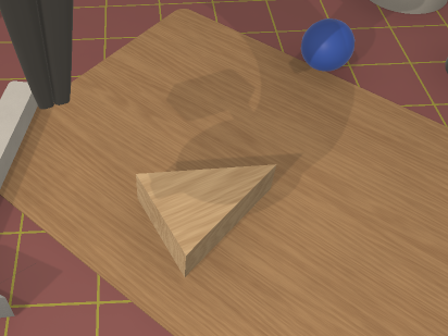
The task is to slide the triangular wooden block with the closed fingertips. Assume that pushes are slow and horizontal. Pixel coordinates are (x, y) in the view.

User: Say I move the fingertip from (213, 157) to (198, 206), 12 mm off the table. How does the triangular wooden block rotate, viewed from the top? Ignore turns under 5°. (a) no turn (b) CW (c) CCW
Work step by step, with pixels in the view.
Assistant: In the view, it goes mostly down.
The center of mass is at (199, 207).
The push's line passes through the center of mass.
Pushing down, through the center of mass, slides it with almost no turn.
Answer: a
